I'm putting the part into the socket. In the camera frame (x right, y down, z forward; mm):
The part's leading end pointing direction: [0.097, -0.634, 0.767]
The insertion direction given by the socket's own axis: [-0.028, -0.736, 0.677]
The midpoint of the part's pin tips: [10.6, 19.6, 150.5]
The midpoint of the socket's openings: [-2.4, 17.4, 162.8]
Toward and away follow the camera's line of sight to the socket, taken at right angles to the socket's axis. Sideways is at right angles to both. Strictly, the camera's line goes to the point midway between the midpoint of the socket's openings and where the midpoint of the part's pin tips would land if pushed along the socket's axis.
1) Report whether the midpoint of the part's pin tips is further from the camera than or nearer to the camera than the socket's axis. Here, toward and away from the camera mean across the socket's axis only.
nearer

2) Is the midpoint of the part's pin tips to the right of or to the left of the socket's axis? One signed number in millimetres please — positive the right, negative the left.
13.1

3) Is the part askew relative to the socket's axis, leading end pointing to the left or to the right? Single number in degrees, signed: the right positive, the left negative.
7

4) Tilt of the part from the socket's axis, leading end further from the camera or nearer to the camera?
further
